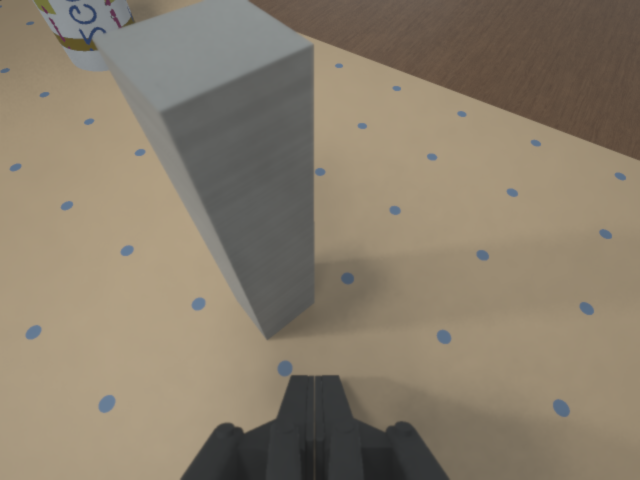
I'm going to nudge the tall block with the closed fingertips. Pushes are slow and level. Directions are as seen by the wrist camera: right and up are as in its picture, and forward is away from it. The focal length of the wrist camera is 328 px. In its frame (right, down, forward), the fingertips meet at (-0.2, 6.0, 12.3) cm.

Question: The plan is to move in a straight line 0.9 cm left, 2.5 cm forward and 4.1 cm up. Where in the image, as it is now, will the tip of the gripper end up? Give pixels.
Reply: (296, 280)

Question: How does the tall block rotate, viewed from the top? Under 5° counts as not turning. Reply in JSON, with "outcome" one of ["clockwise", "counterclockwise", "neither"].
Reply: {"outcome": "counterclockwise"}

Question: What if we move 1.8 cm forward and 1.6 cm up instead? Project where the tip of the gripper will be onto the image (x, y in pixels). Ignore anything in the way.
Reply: (315, 341)
